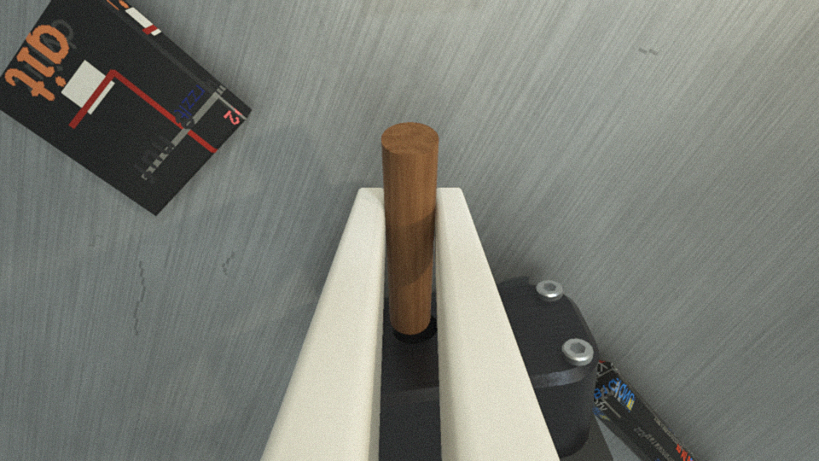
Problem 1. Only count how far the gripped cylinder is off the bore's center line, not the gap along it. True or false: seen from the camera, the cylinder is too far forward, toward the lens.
True
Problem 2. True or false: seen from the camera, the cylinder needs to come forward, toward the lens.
False
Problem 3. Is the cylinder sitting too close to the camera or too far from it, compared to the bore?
Too close
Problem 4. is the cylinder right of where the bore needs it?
no
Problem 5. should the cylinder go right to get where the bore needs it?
yes
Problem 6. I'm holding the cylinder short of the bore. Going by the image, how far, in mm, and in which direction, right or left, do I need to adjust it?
0.8 mm, right
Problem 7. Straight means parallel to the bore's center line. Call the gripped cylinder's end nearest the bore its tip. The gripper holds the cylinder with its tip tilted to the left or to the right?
The tip is tilted to the left.
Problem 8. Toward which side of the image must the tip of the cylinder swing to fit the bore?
Right
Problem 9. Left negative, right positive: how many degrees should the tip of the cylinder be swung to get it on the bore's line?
5°
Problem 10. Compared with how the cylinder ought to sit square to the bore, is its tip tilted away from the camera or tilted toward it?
Away from the camera
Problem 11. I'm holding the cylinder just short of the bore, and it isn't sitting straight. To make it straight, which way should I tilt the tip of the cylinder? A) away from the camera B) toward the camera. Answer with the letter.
B
